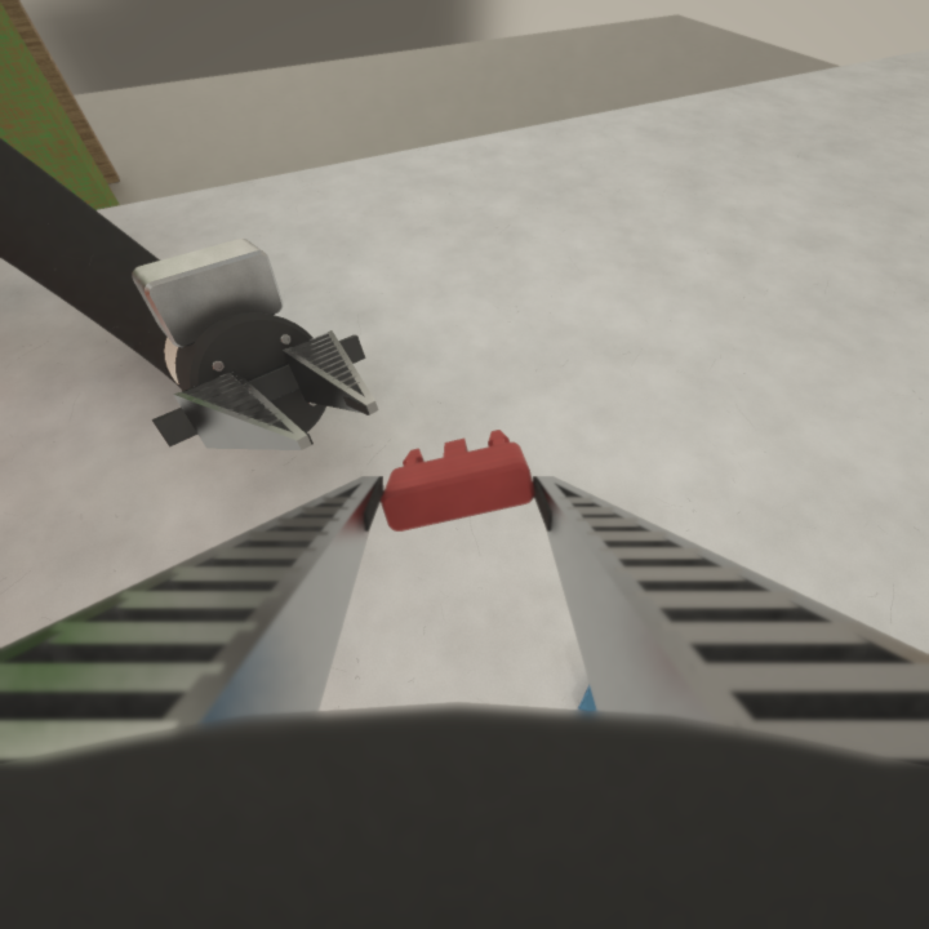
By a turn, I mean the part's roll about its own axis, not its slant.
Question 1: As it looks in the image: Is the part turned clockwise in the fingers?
No
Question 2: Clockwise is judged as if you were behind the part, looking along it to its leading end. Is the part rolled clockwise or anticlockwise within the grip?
Anticlockwise
